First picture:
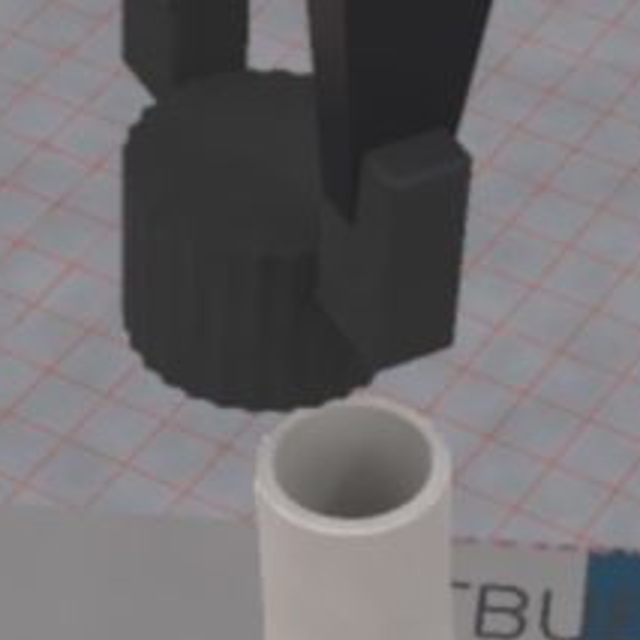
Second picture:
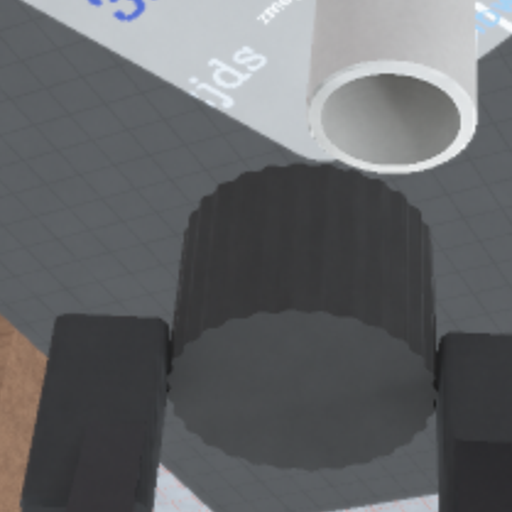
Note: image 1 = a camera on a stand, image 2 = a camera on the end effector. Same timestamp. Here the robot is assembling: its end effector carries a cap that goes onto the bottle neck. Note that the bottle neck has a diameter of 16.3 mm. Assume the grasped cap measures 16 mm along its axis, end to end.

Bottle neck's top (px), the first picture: [352, 461]
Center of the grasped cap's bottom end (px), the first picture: [264, 315]
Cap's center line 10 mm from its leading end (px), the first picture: [268, 219]
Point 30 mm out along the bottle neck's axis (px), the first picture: [342, 177]
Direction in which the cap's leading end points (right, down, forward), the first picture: [-0.06, 0.66, 0.75]
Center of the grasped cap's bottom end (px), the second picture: [307, 248]
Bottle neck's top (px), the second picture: [390, 121]
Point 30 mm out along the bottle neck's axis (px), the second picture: [378, 400]
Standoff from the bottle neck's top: 12.6 mm
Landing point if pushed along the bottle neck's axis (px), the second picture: [316, 142]
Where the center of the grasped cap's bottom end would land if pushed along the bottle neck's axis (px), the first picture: [271, 428]

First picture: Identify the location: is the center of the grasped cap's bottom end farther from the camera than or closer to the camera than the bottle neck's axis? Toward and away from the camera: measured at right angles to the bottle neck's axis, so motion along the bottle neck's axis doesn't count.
Farther

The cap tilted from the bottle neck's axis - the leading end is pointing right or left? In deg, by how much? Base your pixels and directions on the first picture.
4° left

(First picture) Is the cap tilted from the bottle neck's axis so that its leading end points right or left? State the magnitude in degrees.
4° left

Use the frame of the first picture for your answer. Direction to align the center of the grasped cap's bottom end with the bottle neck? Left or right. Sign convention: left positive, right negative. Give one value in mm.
-6.6

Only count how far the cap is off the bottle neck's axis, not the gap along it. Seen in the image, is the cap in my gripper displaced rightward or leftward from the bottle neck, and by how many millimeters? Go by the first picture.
Leftward, 6.6 mm
